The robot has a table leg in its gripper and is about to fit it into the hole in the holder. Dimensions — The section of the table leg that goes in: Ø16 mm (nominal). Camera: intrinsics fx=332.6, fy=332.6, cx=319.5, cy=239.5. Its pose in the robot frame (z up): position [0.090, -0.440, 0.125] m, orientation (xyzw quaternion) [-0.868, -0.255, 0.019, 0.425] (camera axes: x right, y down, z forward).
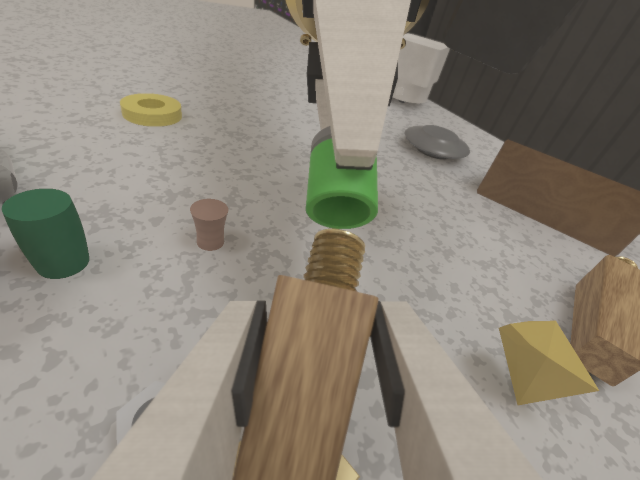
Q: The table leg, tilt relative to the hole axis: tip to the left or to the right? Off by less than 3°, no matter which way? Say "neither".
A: Right
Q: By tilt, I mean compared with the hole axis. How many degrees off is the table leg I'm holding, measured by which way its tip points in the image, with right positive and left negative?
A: 9.8°
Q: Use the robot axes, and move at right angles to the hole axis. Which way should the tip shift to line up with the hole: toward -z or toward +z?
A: +z
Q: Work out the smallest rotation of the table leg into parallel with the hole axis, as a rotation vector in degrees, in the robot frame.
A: [0, -4, 9]
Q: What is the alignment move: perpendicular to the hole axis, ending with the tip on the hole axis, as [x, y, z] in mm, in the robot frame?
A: [0.1, -1.5, 3.3]
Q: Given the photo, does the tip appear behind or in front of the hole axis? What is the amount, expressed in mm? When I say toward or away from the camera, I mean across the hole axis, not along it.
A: 3.6 mm behind
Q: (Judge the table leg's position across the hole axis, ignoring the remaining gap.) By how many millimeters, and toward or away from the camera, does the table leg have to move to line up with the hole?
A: 3.6 mm toward the camera.
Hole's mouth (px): (341, 212)
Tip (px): (340, 241)
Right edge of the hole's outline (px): (370, 213)
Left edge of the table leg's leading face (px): (316, 236)
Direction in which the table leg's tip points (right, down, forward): [0.23, -0.87, 0.44]
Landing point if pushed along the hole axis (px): (340, 218)
